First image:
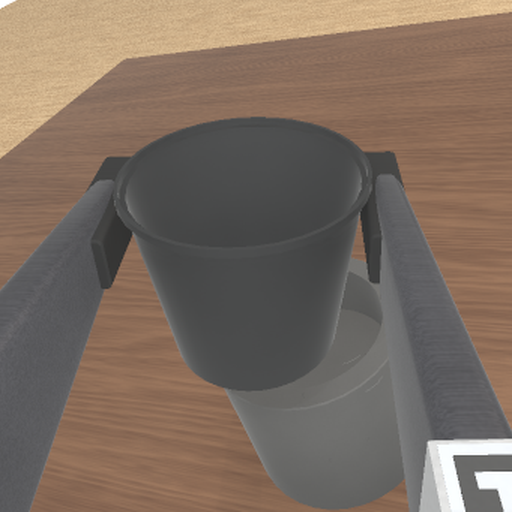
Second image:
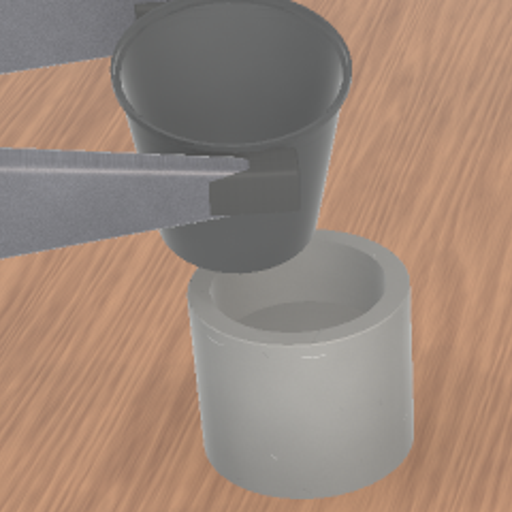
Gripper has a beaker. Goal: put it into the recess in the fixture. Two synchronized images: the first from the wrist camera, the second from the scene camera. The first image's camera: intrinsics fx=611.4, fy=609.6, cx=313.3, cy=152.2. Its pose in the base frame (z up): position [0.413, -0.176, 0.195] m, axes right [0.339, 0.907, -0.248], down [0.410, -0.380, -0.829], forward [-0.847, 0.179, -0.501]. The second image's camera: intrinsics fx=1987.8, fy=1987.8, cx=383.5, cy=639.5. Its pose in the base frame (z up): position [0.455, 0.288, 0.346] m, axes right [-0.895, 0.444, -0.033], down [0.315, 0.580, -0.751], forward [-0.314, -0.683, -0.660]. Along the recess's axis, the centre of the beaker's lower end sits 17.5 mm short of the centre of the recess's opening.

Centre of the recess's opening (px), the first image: (306,322)
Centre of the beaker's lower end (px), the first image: (257,326)
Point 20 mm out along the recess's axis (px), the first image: (289,277)
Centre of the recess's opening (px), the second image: (298,284)
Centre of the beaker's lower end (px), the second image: (237,216)
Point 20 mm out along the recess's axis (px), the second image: (293,221)
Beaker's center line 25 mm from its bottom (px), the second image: (234,147)
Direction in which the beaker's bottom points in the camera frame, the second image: [-0.03, 0.58, 0.81]
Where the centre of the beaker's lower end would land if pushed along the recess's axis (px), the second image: (242,271)
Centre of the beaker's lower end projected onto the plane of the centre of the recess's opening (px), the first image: (274,366)

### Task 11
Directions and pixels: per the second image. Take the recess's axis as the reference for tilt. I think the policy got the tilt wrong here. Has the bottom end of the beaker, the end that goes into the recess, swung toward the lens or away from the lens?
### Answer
away

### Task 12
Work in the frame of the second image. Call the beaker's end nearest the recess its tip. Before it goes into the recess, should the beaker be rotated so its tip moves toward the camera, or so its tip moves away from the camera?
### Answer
It should be rotated so its tip moves toward the camera.

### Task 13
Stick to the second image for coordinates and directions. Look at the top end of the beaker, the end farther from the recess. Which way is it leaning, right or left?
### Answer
Right

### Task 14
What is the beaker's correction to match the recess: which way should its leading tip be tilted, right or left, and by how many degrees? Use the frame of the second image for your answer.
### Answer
Right, 2 degrees

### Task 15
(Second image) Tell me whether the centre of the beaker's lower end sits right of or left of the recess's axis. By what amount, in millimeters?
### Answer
15.5 mm left

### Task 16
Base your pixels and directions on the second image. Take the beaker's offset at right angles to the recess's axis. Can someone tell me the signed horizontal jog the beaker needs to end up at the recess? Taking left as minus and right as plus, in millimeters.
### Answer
+15.5 mm

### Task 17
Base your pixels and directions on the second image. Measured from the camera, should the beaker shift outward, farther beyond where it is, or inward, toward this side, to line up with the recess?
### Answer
Inward
